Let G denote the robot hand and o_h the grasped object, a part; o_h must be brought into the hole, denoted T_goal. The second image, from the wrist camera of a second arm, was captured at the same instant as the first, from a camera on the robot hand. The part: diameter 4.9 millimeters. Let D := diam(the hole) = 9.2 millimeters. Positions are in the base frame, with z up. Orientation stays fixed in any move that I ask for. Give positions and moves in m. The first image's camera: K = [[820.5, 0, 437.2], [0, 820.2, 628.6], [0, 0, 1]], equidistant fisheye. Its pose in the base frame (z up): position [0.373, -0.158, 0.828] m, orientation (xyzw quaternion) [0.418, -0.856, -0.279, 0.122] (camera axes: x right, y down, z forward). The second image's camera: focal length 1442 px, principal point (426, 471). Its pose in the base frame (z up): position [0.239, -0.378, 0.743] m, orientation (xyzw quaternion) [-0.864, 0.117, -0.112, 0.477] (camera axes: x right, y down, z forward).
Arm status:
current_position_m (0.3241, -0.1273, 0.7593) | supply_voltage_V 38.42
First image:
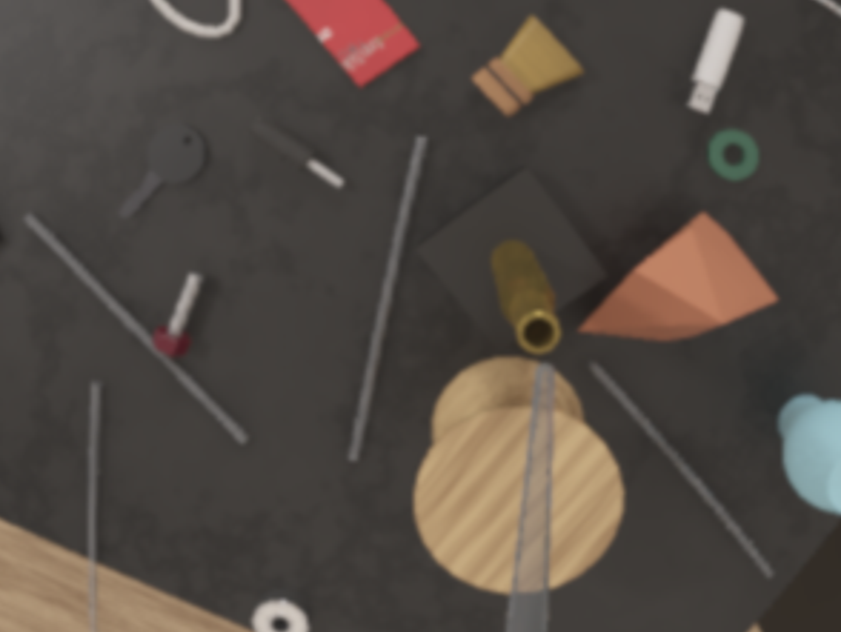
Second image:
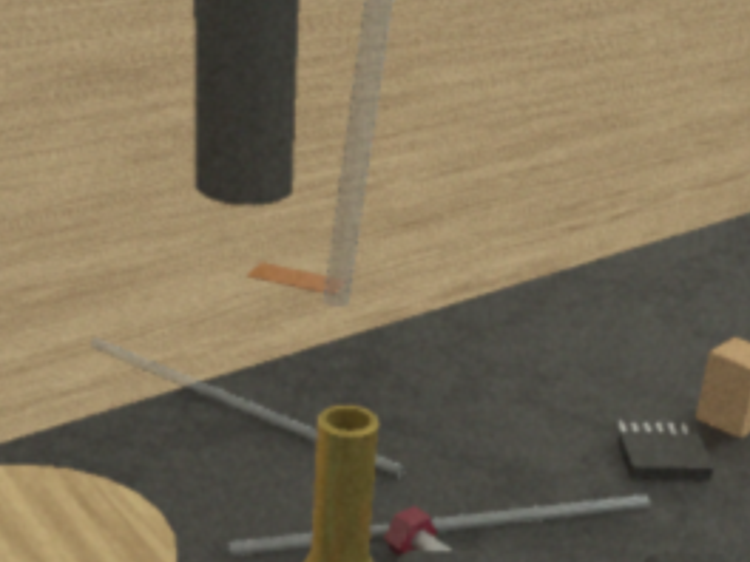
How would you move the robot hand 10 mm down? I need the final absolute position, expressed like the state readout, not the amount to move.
(0.3241, -0.1273, 0.7493)
